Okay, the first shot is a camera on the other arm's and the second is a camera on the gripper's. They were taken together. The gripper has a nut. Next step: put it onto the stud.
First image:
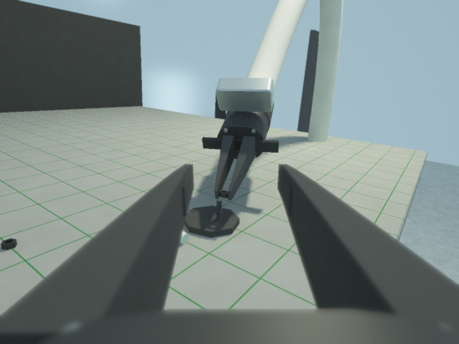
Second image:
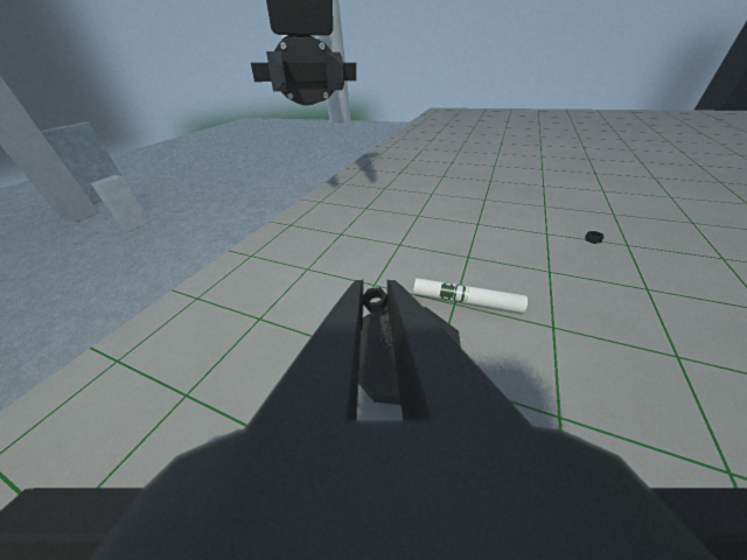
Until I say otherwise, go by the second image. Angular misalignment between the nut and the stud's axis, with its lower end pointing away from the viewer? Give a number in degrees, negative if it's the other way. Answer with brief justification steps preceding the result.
If it were straight, the nut would be seen about 46° from end-on
It's seen about 40° from end-on
Its upper end leans 46 - 40 = 6° toward the viewer, so its lower end points away from the viewer
=> 6
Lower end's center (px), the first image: (223, 196)
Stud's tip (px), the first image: (219, 200)
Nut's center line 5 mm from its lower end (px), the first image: (224, 191)
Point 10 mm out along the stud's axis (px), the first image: (220, 191)
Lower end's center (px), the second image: (376, 303)
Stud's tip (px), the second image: (386, 315)
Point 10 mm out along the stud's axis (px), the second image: (386, 298)
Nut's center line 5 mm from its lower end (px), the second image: (374, 296)
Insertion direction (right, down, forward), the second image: [0.05, 0.76, 0.65]
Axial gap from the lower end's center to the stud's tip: 5.7 mm
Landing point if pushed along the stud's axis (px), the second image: (376, 313)
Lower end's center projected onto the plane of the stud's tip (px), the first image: (223, 201)
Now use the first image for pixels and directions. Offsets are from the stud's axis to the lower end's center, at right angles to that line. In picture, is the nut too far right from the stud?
Yes
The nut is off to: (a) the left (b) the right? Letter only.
b
